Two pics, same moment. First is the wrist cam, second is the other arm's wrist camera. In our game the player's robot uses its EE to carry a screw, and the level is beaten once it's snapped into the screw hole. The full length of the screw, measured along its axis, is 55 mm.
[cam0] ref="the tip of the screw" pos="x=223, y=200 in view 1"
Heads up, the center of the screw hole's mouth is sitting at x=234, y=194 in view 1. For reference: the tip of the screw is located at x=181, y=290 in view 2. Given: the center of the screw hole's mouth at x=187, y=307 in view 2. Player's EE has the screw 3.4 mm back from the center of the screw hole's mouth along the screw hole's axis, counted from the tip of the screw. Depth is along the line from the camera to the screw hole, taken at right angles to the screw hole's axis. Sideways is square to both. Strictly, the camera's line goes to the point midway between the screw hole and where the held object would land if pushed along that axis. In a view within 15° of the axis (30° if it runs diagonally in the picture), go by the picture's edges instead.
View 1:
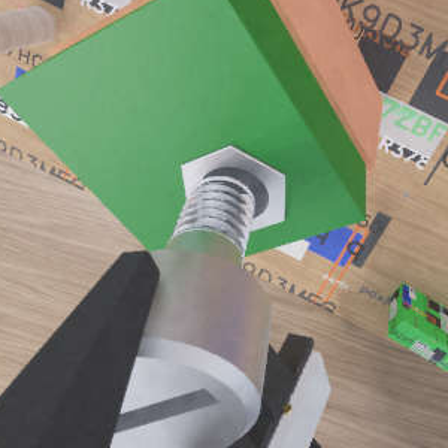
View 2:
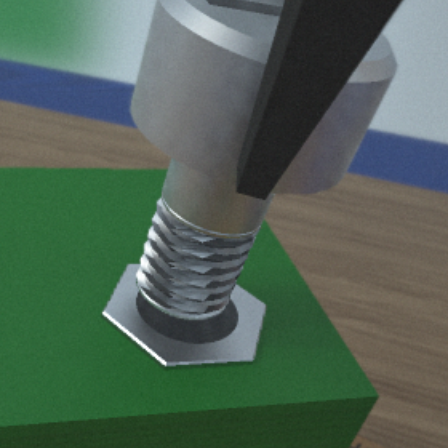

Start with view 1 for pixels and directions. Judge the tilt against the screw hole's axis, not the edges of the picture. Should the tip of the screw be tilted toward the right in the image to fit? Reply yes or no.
yes

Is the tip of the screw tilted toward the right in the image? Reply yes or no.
no

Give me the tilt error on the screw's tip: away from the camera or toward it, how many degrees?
Away from the camera, 3.0°

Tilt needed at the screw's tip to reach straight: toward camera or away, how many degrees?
Toward, 3.0°
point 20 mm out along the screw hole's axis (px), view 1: x=212, y=247
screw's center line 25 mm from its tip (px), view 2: x=220, y=183
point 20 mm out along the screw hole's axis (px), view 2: x=209, y=226
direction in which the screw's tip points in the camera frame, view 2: [-0.22, 0.71, 0.66]
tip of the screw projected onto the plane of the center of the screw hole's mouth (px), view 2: x=177, y=303
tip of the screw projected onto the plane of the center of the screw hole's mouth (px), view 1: x=226, y=192
